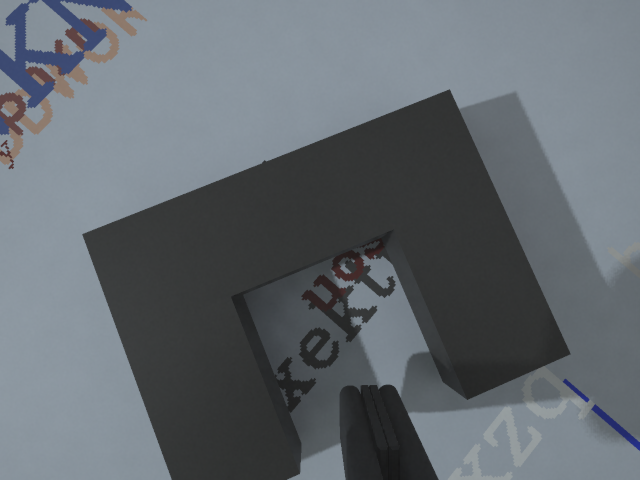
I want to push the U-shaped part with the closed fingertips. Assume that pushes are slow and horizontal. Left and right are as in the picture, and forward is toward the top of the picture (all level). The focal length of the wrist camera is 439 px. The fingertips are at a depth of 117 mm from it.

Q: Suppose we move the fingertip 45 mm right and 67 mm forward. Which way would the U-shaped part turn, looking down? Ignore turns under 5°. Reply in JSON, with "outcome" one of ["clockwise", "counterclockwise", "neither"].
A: {"outcome": "counterclockwise"}

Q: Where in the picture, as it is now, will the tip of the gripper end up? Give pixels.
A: [522, 168]

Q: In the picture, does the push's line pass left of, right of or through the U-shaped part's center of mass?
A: Right of it

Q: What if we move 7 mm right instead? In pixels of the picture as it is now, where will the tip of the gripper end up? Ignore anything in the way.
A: [394, 414]

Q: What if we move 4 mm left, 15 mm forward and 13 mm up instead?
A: [358, 366]
